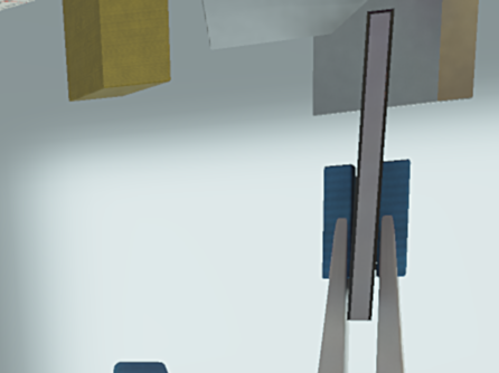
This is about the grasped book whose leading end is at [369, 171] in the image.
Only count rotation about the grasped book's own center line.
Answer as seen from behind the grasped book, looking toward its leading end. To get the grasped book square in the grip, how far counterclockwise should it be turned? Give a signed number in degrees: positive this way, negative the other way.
-2
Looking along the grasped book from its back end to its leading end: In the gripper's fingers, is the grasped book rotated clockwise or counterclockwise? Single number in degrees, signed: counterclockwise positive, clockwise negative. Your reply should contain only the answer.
2
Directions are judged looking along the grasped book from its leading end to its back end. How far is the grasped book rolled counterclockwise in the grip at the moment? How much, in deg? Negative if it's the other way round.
-2
